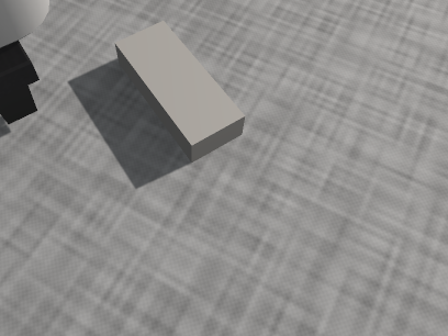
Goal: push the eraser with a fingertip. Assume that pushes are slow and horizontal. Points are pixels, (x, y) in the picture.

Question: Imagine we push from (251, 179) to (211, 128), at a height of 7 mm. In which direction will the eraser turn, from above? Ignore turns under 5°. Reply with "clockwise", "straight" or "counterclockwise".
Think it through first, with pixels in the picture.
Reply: In the picture, it goes mostly up.
The center of mass is at (176, 87).
The push's line passes through the center of mass.
Pushing up, through the center of mass, slides it with almost no turn.
Answer: straight
